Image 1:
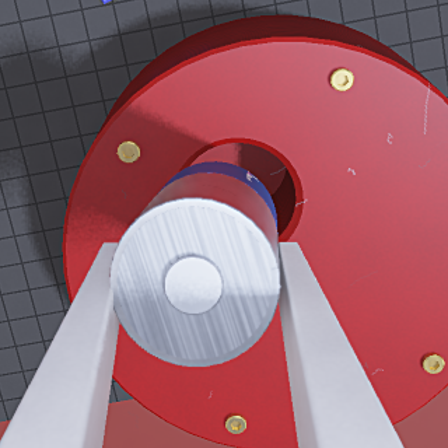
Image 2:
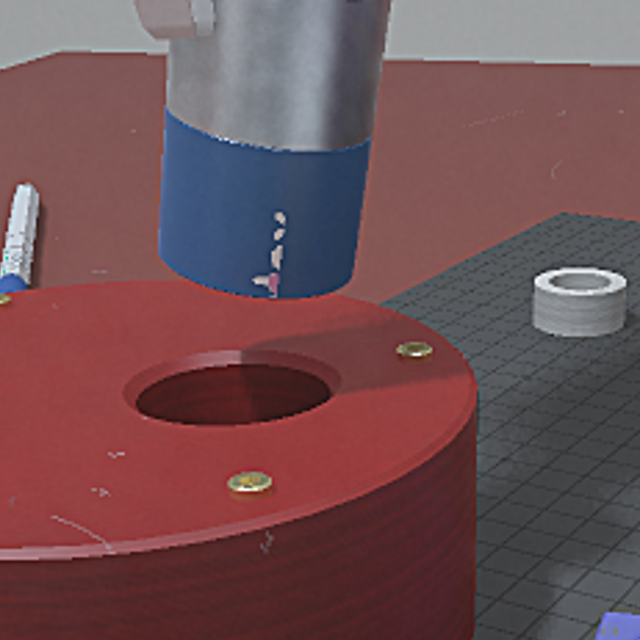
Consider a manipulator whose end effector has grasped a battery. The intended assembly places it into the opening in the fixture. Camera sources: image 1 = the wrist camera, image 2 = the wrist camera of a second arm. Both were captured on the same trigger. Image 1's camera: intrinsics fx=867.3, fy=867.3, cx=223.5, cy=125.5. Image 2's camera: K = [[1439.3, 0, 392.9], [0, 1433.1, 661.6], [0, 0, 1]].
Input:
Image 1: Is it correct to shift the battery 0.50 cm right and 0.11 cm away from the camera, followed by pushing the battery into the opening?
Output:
No. Tilt the battery's tail end 3 deg right and 11 deg away from the camera, pivoting on its tip. Then make that move, and push it straight in.
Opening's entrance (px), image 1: (237, 201)
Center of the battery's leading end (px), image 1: (214, 223)
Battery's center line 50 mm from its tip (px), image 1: (194, 283)
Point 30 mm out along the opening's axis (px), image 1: (239, 254)
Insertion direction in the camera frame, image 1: [0.00, -0.26, 0.97]
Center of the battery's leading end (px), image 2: (256, 261)
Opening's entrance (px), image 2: (232, 385)
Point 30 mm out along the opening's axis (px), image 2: (213, 159)
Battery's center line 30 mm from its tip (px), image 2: (279, 23)
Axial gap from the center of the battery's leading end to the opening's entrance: 1.62 cm
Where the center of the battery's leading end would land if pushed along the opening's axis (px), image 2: (264, 377)
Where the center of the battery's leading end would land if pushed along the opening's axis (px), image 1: (215, 196)
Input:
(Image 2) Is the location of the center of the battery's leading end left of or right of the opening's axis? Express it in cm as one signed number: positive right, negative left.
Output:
0.44
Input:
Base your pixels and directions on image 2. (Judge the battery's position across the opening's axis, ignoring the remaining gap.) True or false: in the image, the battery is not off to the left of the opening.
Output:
True
